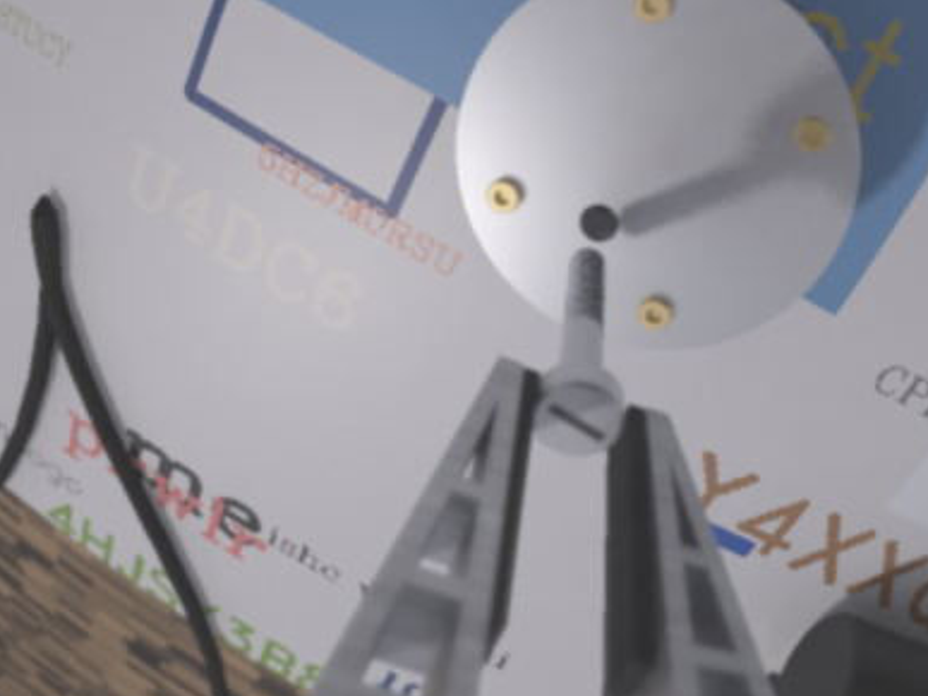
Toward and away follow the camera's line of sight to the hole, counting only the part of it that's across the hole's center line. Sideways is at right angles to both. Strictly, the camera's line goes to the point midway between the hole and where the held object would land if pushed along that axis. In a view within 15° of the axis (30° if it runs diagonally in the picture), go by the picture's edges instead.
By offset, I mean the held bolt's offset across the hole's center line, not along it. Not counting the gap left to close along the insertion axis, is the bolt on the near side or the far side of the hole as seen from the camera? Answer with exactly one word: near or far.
far
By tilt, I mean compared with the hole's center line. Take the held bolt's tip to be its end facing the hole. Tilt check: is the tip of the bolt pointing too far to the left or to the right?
left
